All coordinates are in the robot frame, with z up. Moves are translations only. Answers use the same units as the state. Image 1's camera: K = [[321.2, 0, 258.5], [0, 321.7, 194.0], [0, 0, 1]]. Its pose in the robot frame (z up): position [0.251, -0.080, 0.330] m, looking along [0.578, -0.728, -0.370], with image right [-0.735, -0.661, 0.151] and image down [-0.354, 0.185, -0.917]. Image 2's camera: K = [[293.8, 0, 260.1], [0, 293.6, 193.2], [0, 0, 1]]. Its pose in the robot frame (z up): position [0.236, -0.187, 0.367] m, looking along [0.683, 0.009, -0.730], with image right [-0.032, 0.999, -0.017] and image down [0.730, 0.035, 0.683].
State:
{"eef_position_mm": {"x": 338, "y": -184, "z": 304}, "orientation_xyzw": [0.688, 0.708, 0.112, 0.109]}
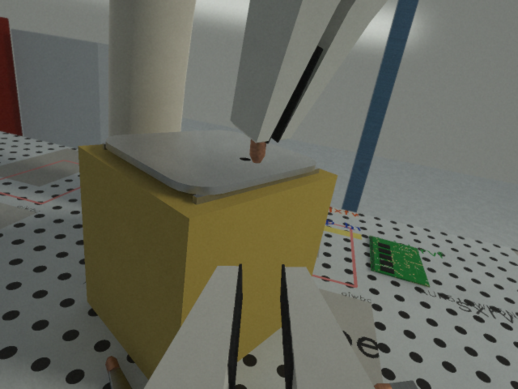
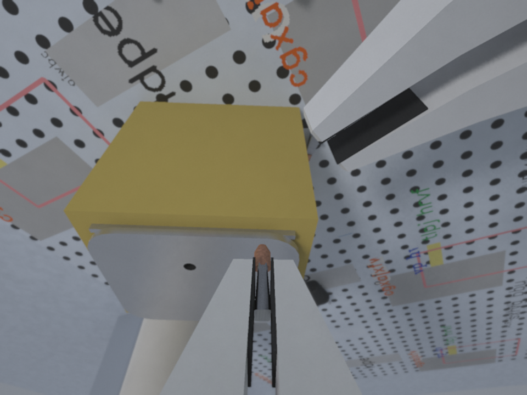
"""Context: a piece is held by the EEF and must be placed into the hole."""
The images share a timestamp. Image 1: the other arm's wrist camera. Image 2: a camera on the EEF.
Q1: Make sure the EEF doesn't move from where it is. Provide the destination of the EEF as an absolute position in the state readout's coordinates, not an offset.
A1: {"x": 338, "y": -184, "z": 304}

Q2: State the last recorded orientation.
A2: [0.688, 0.708, 0.112, 0.109]

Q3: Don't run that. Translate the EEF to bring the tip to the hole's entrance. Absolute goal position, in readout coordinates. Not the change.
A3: {"x": 381, "y": -224, "z": 288}
